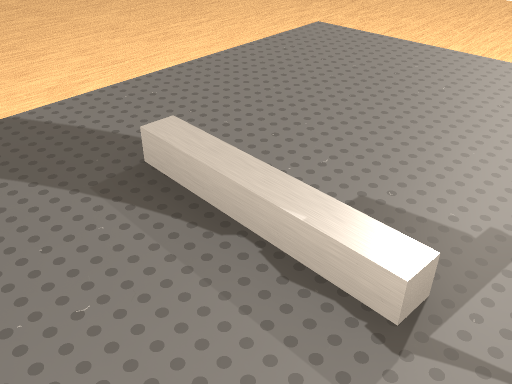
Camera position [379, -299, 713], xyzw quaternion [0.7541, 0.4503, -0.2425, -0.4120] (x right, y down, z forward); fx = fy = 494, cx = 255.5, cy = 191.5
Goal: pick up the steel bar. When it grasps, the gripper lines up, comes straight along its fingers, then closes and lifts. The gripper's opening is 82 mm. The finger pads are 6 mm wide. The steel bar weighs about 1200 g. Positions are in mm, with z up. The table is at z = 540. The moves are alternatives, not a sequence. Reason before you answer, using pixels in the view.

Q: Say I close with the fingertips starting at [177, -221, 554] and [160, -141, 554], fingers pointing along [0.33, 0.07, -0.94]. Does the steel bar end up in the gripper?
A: Open fingertips: [202, 223] and [308, 173]
Their height above the table: 14 mm
Way in: clear.
The fingers overlap it by 15 mm from their tips.
Width at the pads: 27 mm
Once gripped, the pads press on it head-on.
Weight: about 1200 g
Center of mass: [260, 197]
The pads can hold that.
Answer: Yes

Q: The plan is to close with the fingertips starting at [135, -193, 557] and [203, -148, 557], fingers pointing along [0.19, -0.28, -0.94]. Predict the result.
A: Open fingertips: [216, 172] and [341, 207]
Their height above the table: 17 mm
Way in: a finger hits the steel bar at [219, 152].
Answer: A finger hits the steel bar on the way in.
